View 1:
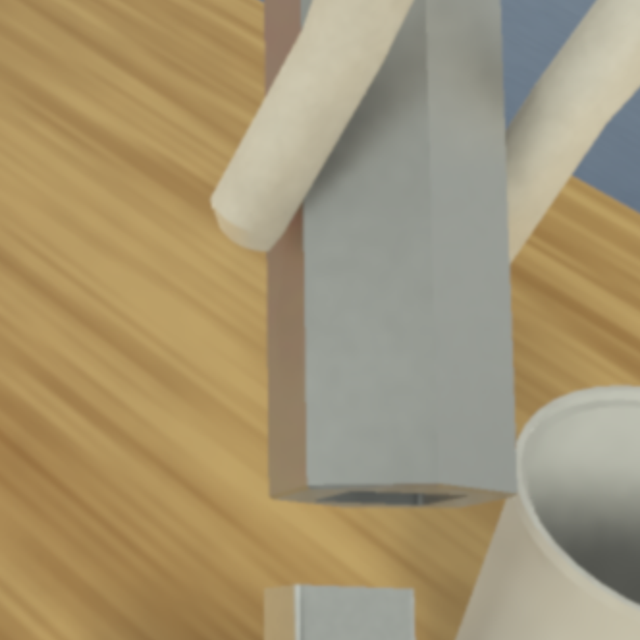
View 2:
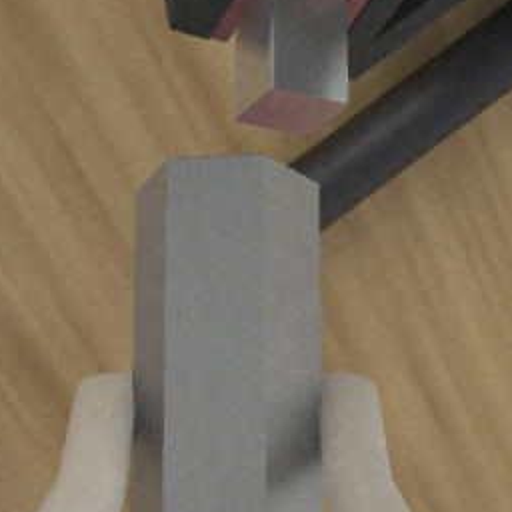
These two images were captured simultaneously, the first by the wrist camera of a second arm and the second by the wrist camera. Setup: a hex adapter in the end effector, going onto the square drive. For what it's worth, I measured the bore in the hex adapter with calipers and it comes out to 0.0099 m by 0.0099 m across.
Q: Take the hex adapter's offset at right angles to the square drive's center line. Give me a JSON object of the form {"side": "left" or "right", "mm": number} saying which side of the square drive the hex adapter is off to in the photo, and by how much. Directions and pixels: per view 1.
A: {"side": "right", "mm": 4.2}
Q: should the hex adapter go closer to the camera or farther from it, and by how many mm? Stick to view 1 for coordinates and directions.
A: closer to the camera, 5.7 mm
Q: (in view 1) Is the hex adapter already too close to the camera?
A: No
